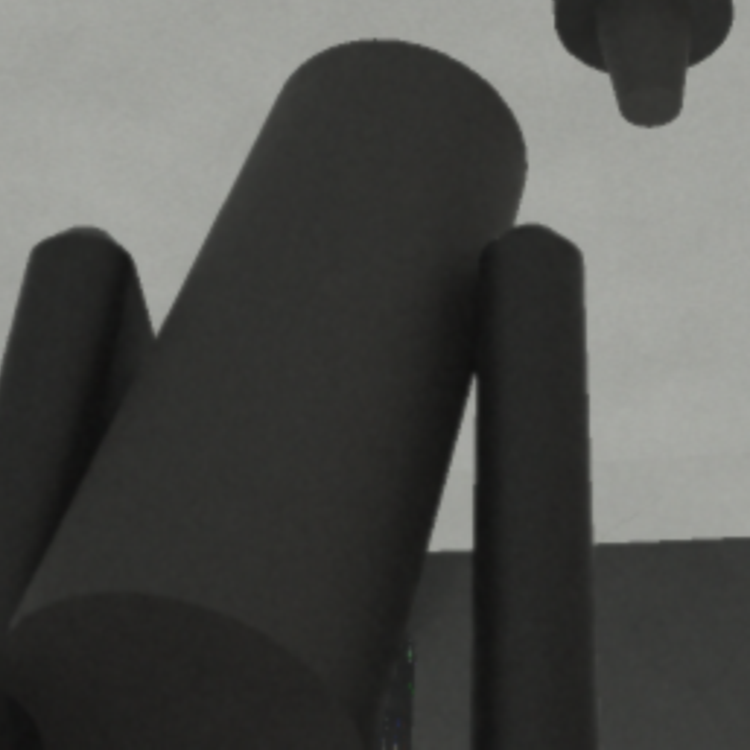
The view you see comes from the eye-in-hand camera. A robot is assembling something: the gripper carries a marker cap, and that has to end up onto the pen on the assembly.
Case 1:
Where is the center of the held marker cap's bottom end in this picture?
(399, 146)

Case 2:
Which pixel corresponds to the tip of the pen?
(650, 107)

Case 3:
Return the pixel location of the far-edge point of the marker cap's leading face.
(398, 248)

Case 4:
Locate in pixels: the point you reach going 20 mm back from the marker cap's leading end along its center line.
(305, 392)

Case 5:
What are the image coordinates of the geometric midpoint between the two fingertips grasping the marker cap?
(320, 310)

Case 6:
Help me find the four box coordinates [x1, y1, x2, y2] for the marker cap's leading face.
[273, 36, 528, 249]

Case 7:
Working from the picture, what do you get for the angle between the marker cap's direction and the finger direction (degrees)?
18 deg

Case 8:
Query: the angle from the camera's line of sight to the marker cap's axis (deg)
41 deg

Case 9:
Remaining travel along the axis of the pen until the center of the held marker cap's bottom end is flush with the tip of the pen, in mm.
2 mm

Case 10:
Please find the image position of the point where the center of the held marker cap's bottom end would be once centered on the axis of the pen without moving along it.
(653, 139)

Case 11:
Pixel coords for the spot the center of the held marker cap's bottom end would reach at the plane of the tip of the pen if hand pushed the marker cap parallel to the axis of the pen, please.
(401, 114)

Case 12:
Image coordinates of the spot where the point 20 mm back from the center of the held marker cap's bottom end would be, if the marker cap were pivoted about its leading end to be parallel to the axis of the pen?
(377, 456)

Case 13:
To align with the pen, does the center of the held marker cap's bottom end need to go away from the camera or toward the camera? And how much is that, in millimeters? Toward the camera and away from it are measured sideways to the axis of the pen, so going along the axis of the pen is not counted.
toward, 1 mm

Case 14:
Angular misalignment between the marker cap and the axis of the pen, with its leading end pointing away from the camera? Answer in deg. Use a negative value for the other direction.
14

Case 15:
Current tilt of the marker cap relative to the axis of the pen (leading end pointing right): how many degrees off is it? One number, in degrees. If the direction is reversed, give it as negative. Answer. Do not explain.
10

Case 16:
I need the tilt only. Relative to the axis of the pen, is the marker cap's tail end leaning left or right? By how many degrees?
left, 10 deg

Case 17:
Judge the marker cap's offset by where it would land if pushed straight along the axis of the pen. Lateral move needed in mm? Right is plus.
16 mm

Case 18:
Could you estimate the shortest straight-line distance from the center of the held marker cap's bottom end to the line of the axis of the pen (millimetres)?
16 mm
